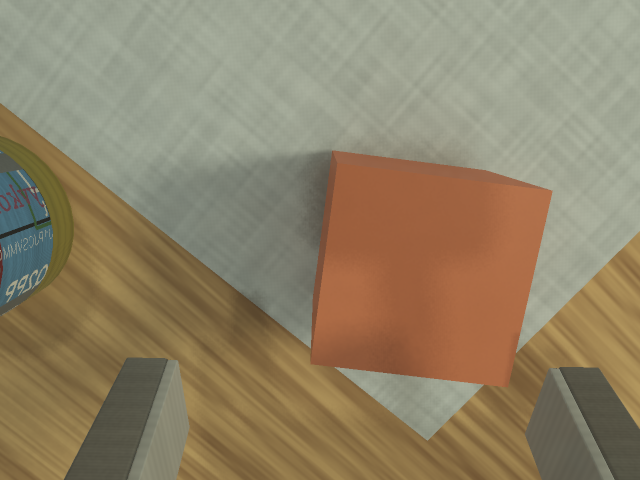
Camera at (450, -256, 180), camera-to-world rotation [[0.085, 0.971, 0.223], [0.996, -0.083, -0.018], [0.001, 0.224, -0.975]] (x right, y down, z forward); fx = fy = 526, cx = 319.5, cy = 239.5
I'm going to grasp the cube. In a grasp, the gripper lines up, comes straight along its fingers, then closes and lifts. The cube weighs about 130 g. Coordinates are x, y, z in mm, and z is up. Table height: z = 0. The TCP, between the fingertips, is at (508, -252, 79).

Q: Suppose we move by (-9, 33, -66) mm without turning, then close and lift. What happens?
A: A finger hits the cube on the way in.
